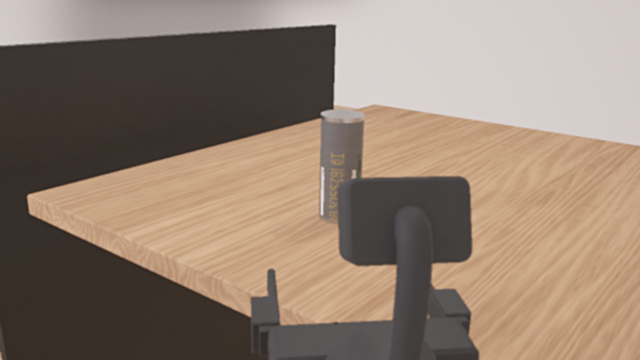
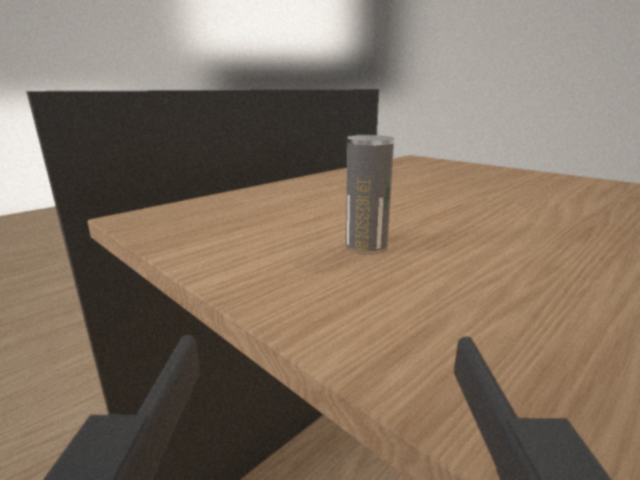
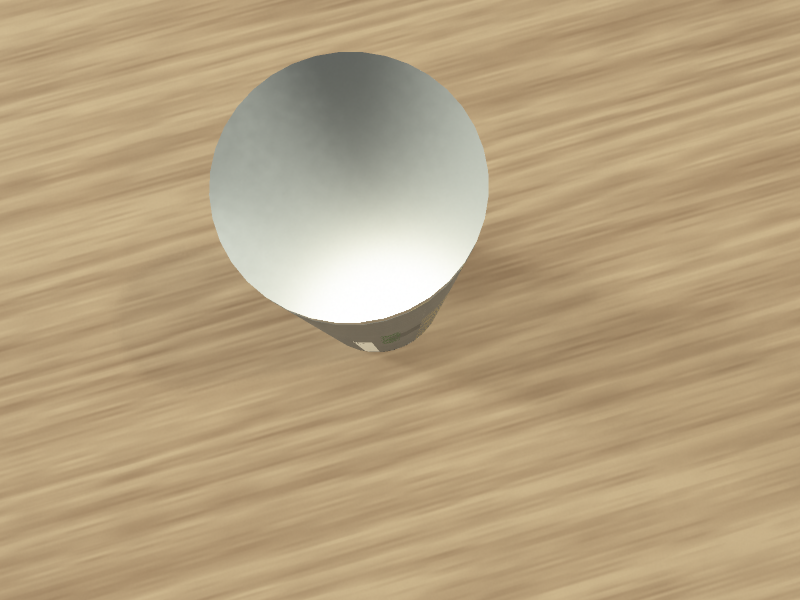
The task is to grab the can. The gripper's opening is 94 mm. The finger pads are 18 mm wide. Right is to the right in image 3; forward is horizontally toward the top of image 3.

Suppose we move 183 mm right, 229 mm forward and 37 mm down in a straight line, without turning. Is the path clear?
Yes.
